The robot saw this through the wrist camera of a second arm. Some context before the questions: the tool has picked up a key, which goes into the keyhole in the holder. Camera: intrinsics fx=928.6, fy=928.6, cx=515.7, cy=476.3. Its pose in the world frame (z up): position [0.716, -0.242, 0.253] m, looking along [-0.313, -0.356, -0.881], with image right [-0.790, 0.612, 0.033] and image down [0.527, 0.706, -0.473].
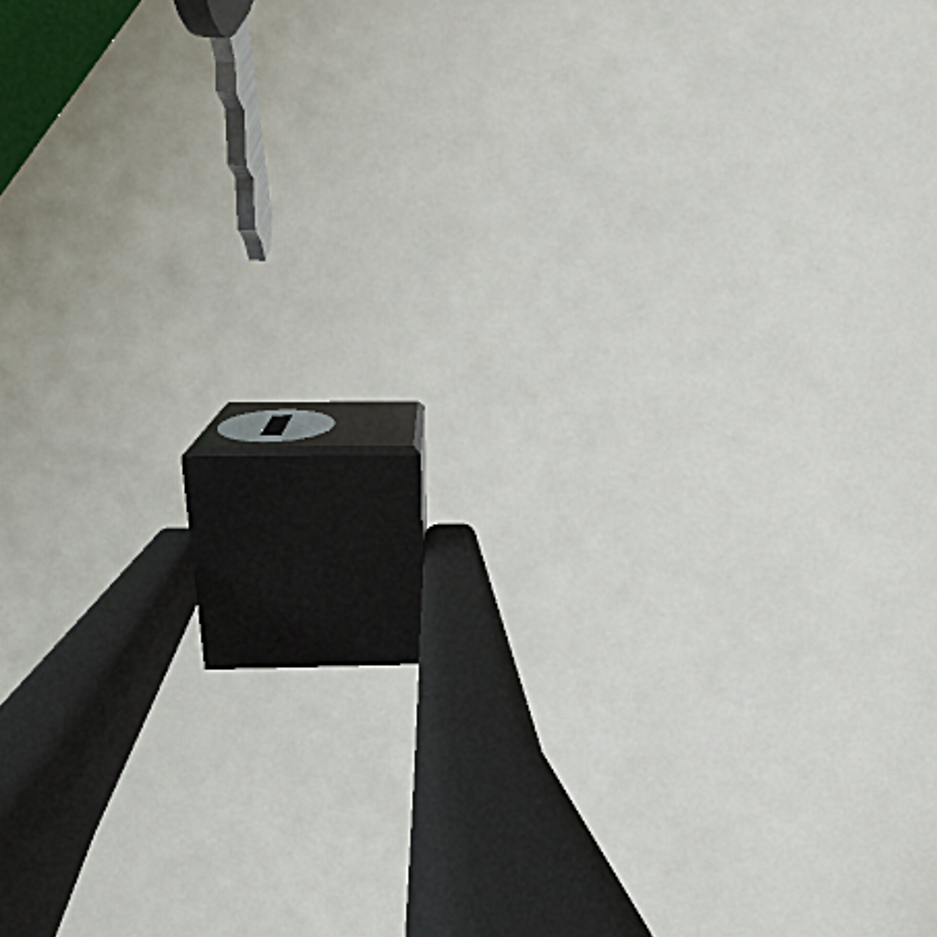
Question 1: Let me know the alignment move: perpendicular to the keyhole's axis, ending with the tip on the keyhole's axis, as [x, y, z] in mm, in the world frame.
[0.4, 2.7, 2.2]
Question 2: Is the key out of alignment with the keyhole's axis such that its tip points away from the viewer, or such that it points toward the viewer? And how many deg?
Away, 25 degrees
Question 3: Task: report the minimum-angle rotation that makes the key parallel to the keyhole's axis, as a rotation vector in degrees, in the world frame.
[21, -13, 2]
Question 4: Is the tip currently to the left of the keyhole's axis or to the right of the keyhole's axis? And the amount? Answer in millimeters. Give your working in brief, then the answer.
Tip at (259, 255), keyhole at (276, 425)
Gap along the axis ≈ 21.1 mm
Pushed straight in, it lands at (271, 418)
Its miss has a component of 4.3 px to the left
Scale that way ≈ 7.89 px/mm
Offset = 4.3 / 7.89 = 0.5 mm
Final answer: Left, 0.5 mm
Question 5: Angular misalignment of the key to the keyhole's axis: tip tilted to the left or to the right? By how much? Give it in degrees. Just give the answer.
Right, 3 degrees
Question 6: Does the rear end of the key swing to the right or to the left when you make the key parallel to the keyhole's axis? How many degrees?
Right, 3 degrees
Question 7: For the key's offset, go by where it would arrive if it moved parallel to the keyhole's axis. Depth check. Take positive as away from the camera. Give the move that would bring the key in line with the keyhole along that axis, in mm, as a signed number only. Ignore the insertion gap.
-3.5
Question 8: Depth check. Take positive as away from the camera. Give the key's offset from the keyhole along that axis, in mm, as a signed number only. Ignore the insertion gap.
+3.5
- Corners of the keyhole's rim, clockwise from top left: (272, 415), (292, 415), (281, 435), (259, 435)
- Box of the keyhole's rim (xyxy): [259, 415, 292, 435]
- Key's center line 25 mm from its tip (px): (231, 47)
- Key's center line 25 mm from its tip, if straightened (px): (242, 34)
